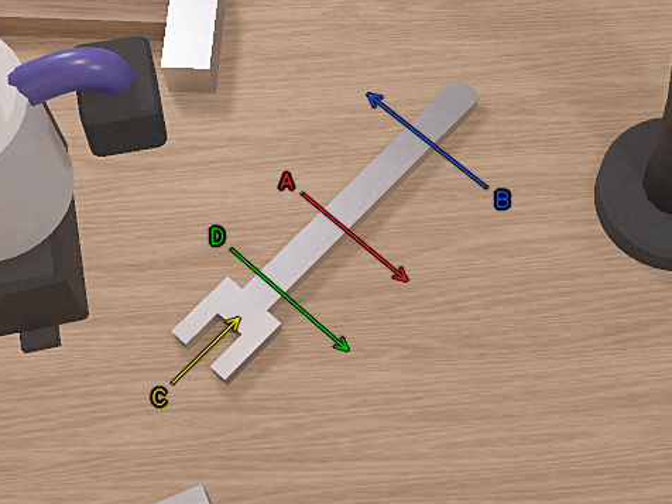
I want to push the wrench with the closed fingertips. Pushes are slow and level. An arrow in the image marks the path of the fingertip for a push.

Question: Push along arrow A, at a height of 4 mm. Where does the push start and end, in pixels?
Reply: From [302, 193] to [406, 279]

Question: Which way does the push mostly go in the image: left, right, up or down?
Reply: right

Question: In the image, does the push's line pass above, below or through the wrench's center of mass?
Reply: Above it

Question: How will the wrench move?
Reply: It slides, and turns clockwise by about 35° (seen from above).
